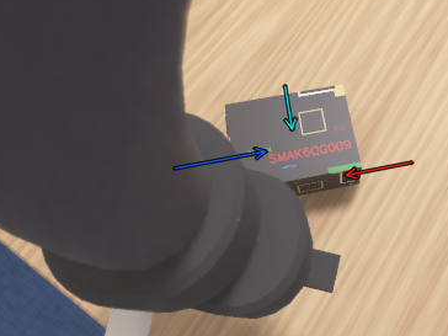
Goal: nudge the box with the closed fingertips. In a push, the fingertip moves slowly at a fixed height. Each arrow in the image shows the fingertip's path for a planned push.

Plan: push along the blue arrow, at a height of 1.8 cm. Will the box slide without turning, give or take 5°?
Yes
